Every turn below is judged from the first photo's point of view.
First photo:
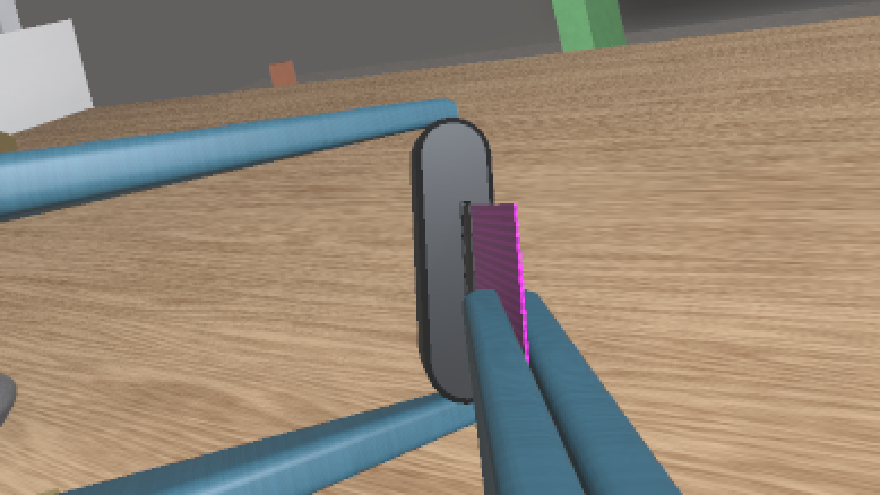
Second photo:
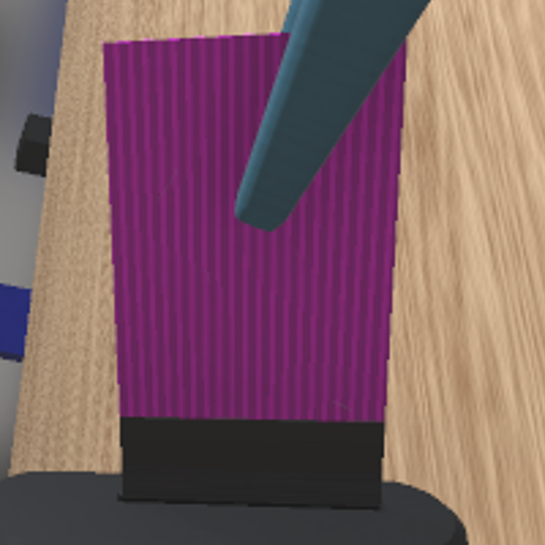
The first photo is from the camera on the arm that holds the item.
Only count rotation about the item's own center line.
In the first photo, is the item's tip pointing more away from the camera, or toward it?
Away
